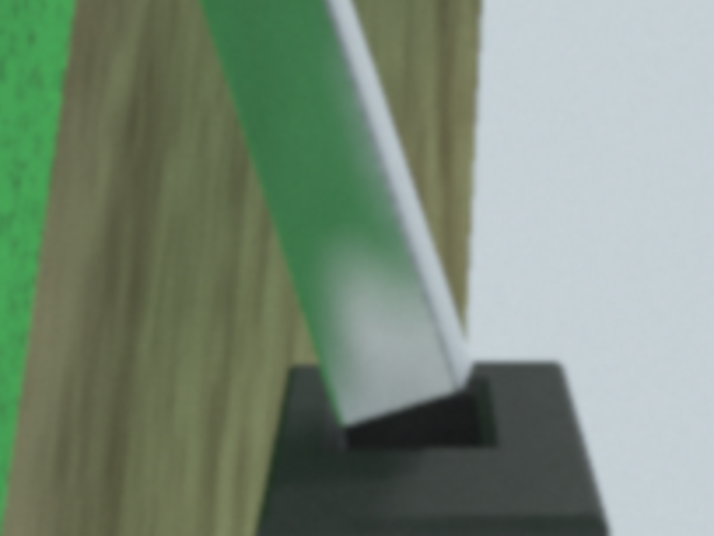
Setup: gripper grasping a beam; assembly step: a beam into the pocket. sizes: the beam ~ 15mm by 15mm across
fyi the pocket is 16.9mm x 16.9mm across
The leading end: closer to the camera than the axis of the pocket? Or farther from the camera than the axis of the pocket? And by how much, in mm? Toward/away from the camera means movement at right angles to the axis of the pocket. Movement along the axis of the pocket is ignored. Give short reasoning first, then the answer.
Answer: Leading end at (407, 393), pocket at (410, 411)
Gap along the axis ≈ 4.6 mm
Pushed straight in, it lands at (408, 429)
Its miss has a component of 18.6 px closer to the camera
Scale that way ≈ 3.64 px/mm
Offset = 18.6 / 3.64 = 5.1 mm
Final answer: 5.1 mm closer
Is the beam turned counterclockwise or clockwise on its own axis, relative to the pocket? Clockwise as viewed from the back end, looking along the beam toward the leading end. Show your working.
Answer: Across its leading end, its midline runs from (348, 411) to (467, 374)
Matched to the pocket, that would run from (347, 413) to (468, 373)
So it's rolled about 6° clockwise
Final answer: Clockwise
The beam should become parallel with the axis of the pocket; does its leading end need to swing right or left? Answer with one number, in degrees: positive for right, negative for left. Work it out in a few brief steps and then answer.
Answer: Leading end at (407, 393)
30 mm back along its center line: (327, 151)
If it were straight, that would be at (403, 145)
The difference has a component of 77.1 px left
At about 8.54 px/mm, that's 77.1 / 8.54 = 9.0 mm
Its back end leans asin(9.0 / 30) = 17° that way, so its leading end points right
Final answer: -17
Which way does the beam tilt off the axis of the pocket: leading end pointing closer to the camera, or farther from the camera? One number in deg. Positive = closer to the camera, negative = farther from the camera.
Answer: 14
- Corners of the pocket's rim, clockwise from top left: (344, 383), (475, 381), (483, 441), (337, 443)
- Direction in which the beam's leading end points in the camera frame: [0.32, 0.95, -0.07]
